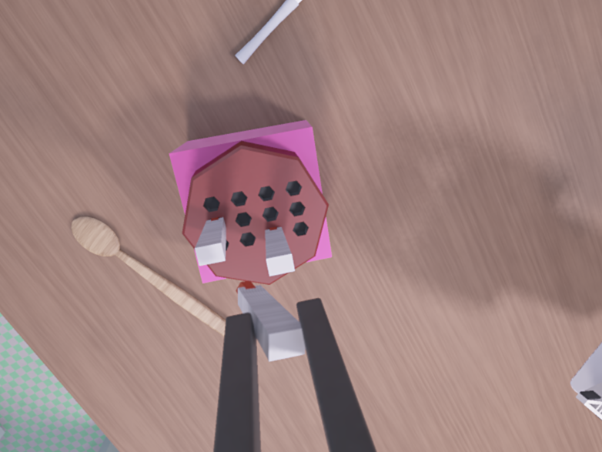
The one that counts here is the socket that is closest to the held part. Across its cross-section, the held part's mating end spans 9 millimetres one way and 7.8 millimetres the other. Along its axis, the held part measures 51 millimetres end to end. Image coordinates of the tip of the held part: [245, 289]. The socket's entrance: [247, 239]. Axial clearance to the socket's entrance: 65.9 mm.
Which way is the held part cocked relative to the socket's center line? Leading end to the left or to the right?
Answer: left
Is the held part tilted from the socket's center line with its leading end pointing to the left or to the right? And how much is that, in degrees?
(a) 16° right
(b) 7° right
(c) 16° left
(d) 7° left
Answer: c
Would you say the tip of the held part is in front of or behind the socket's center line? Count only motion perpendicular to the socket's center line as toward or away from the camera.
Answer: in front
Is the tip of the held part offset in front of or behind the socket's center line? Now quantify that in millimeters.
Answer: in front, 1.8 mm
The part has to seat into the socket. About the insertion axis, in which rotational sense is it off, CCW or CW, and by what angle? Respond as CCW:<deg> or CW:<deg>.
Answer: CW:12
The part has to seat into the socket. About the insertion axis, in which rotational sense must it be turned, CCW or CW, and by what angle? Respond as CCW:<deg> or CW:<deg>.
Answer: CCW:12
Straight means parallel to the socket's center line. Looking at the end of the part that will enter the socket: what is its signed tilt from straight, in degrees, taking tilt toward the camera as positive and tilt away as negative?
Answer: -6°
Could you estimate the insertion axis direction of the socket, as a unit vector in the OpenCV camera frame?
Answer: [-0.10, -0.27, 0.96]
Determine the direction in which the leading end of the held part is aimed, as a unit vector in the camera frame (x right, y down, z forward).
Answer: [-0.37, -0.16, 0.92]
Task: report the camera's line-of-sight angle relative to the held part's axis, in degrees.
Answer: 27°
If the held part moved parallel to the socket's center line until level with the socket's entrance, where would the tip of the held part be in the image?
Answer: [245, 236]
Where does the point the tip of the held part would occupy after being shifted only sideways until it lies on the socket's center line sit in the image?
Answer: [248, 292]
